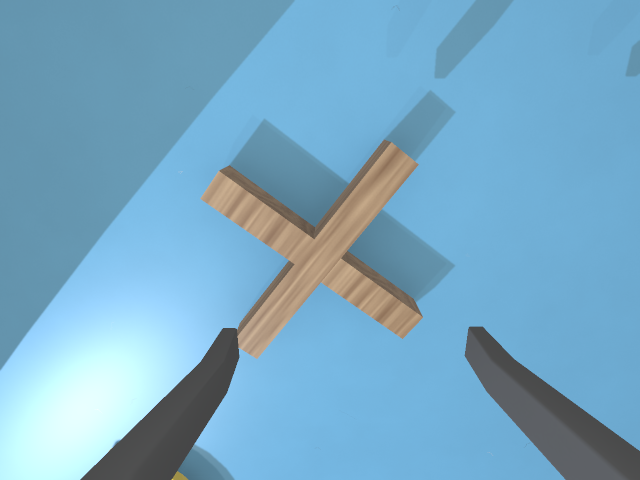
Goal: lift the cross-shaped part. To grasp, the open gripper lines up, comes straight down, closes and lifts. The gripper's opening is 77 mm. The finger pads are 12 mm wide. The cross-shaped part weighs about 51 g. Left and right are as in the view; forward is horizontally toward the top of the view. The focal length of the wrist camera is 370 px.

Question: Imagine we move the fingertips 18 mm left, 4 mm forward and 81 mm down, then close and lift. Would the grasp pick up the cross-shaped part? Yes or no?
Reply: Yes

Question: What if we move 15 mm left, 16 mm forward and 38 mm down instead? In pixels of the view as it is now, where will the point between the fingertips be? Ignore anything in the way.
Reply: (310, 257)

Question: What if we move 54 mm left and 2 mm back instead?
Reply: (193, 348)
